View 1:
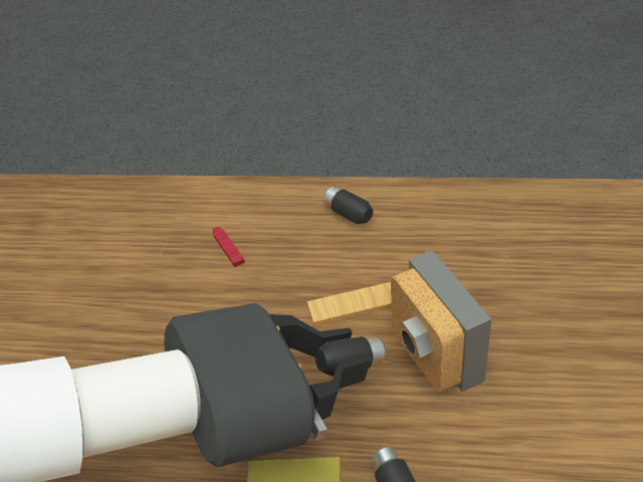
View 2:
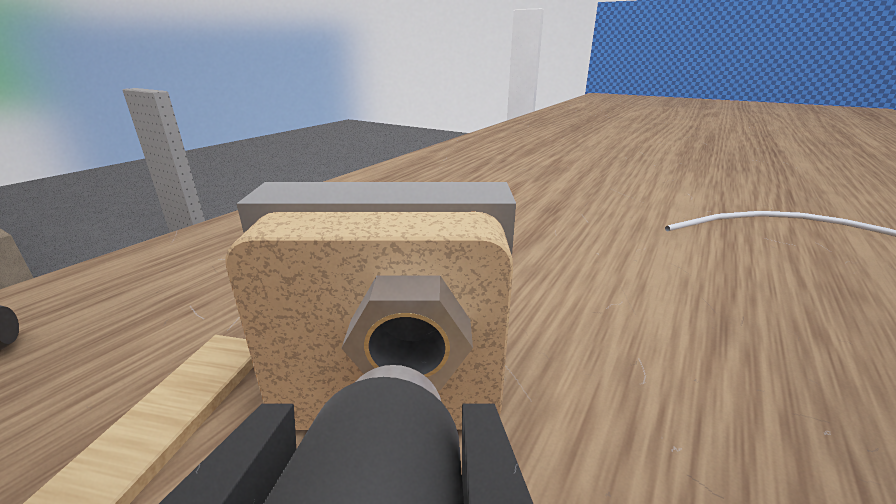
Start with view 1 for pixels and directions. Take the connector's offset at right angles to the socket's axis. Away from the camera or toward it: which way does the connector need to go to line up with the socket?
away
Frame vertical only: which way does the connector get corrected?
Toward the bottom
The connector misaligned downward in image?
No
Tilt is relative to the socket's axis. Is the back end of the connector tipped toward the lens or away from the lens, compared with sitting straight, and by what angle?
Toward the lens, 18°
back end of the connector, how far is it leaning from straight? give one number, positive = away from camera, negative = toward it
-18°
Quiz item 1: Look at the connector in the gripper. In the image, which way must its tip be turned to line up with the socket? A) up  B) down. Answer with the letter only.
A
